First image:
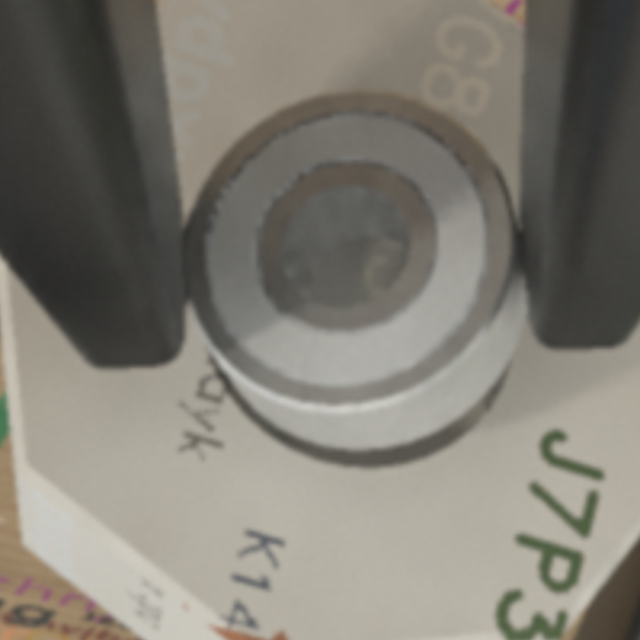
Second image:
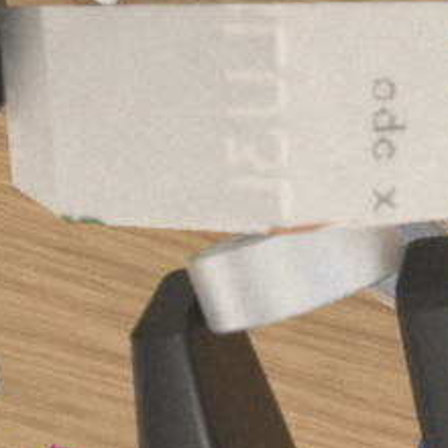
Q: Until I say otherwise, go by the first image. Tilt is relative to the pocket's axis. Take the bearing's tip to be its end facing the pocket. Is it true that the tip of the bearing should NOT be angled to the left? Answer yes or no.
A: no
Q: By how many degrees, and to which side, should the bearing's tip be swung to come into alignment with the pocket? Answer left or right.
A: 18 degrees, left
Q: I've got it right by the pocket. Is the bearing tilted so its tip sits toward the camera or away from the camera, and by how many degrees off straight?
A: Tip away from the camera, 7°
